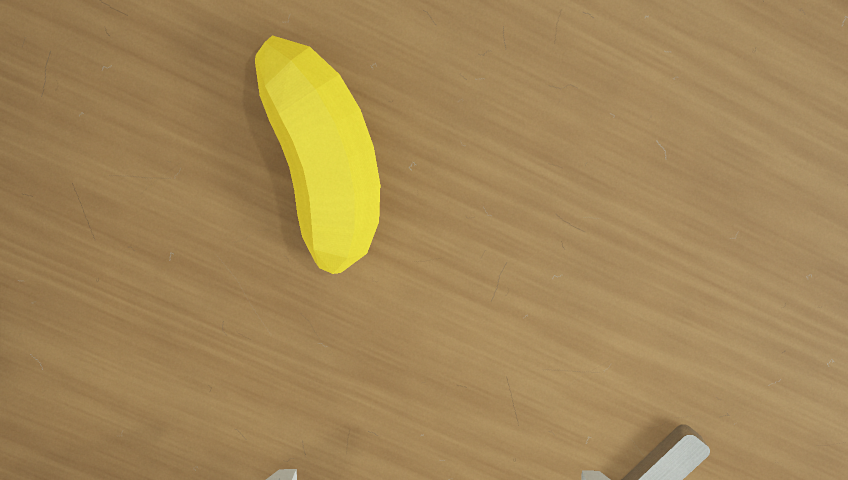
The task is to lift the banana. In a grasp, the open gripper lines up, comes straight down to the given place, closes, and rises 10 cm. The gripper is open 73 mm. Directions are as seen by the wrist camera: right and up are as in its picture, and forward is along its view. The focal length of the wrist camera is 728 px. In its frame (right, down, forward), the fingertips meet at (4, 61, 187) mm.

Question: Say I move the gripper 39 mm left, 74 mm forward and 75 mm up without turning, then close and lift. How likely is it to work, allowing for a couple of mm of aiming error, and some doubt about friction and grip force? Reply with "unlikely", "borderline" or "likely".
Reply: unlikely
